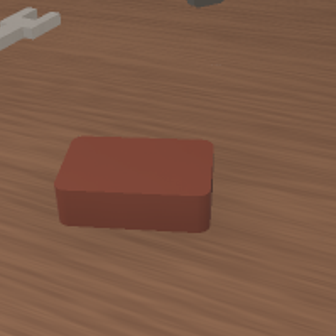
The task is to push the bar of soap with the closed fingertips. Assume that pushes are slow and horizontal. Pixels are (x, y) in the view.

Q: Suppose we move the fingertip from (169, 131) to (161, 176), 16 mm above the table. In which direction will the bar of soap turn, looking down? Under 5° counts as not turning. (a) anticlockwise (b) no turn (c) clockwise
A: c
